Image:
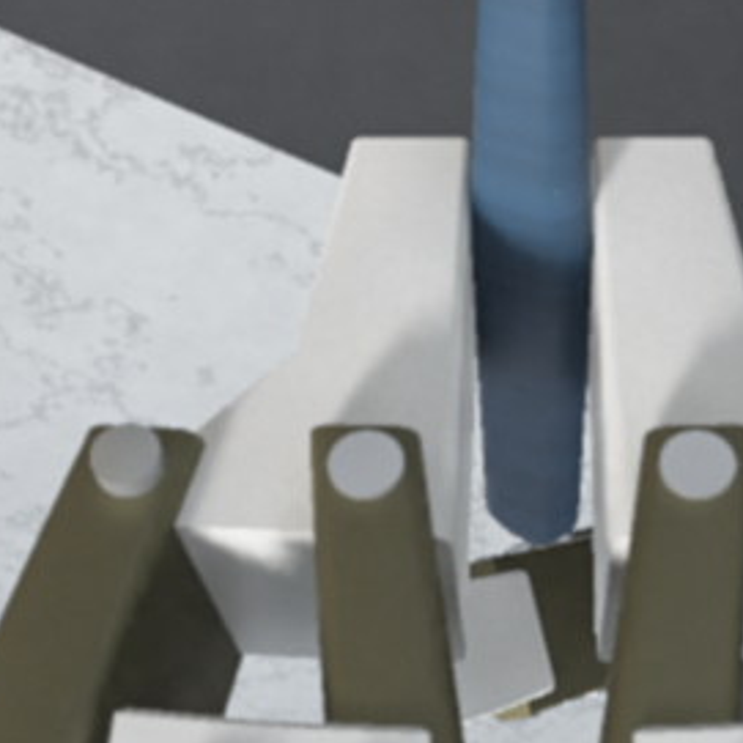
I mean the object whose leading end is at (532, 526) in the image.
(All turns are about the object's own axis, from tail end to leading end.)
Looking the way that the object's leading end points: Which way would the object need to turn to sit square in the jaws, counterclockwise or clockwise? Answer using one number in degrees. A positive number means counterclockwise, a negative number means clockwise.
26
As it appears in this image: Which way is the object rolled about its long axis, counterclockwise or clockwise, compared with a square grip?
clockwise
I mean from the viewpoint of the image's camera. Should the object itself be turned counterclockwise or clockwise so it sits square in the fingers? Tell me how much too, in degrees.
26° counterclockwise
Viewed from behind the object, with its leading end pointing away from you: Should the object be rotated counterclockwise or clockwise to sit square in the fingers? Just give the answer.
counterclockwise
